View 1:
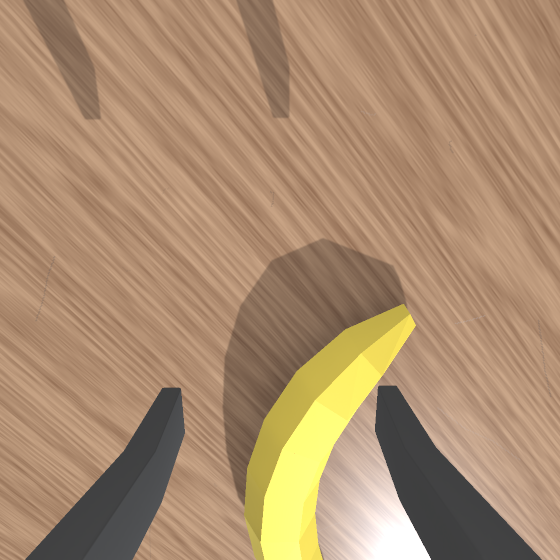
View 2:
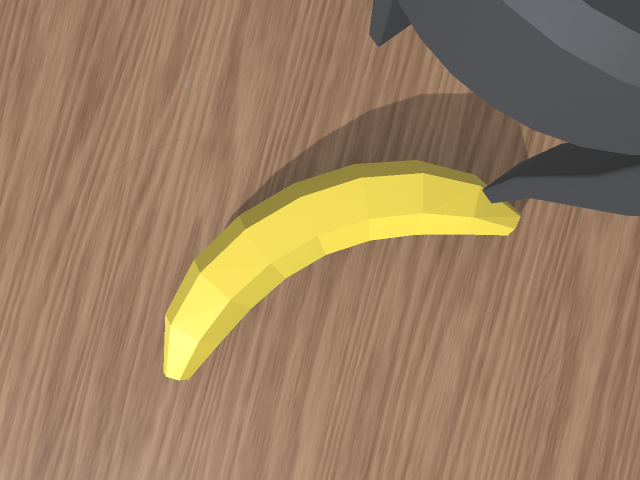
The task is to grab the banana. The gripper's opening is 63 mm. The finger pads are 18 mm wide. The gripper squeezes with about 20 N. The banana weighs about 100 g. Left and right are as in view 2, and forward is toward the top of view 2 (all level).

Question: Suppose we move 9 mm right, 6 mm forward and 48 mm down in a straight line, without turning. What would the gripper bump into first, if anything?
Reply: The banana
